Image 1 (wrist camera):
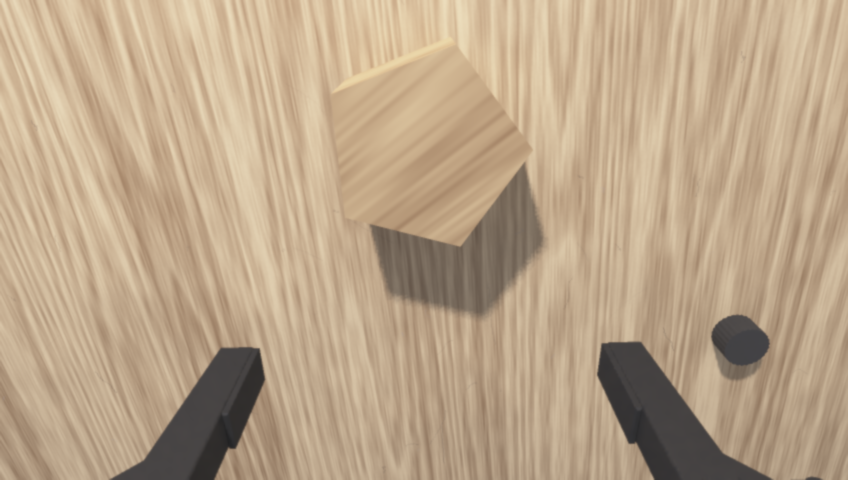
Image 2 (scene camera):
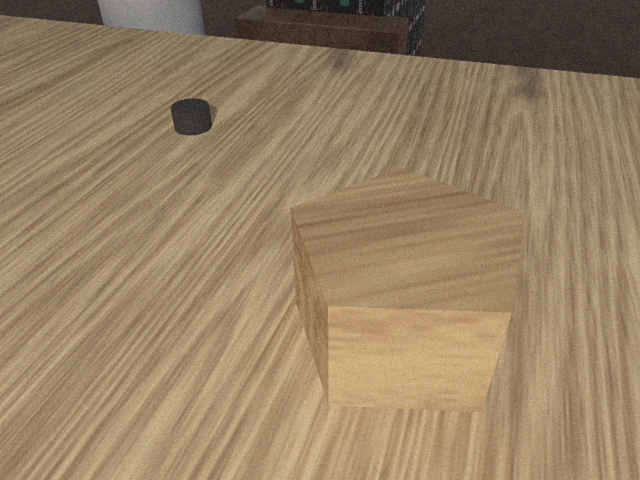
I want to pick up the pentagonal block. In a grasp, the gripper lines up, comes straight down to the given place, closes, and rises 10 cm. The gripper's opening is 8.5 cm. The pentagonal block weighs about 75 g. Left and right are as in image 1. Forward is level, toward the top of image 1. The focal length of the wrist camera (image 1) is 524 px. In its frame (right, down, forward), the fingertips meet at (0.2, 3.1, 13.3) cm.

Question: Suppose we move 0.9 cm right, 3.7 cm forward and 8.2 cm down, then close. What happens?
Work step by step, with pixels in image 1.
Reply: Open fingertips: (337, 143) and (569, 139)
Their height above the table: 2.3 cm
Way in: clear.
The fingers overlap it by 1.7 cm from their tips.
Width at the pads: 6.5 cm
Once gripped, the pads press on it head-on.
Weight: about 75 g
Center of mass: (425, 140), 0.4 cm horizontally from the middle of where it's gripped
The pads can hold that.
Answer: It's held firmly, and lifts cleanly.
